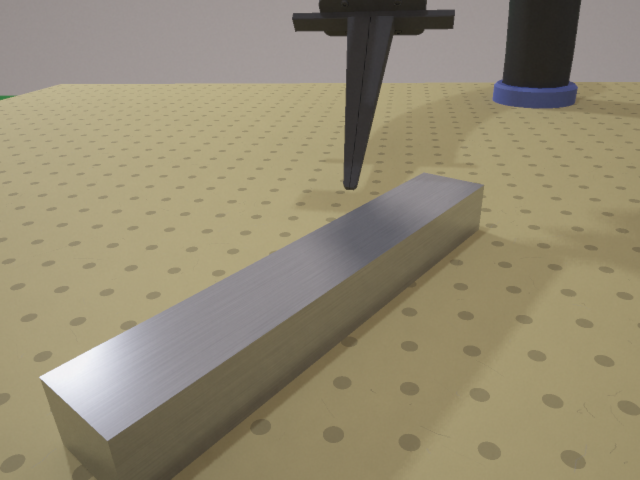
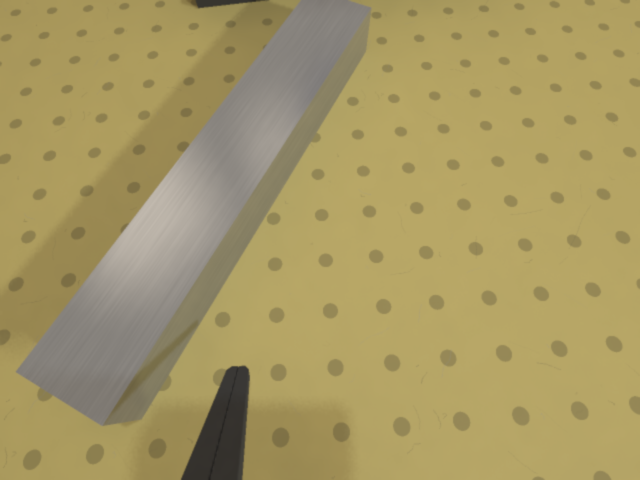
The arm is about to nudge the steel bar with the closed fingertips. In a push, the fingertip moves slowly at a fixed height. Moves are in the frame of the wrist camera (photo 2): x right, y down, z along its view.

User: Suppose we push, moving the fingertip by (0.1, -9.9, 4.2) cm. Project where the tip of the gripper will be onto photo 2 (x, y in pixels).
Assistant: (262, 122)

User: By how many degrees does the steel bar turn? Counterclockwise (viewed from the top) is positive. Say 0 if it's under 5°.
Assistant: 0
